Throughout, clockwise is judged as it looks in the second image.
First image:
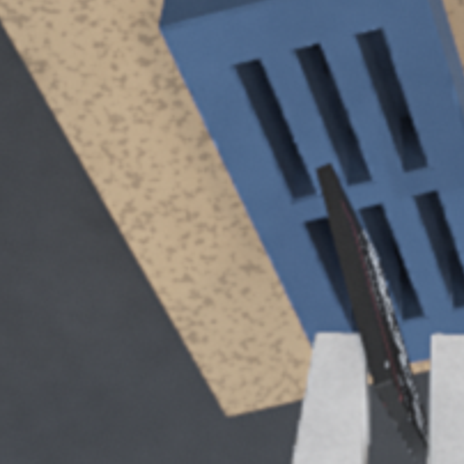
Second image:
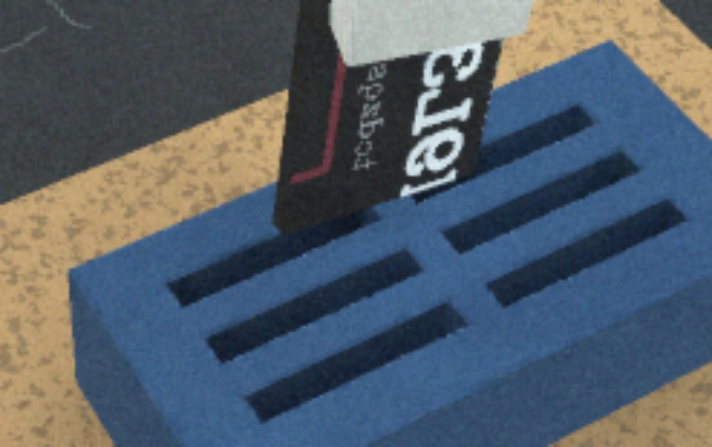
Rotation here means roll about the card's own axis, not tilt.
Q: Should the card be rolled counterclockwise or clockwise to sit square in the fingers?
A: clockwise
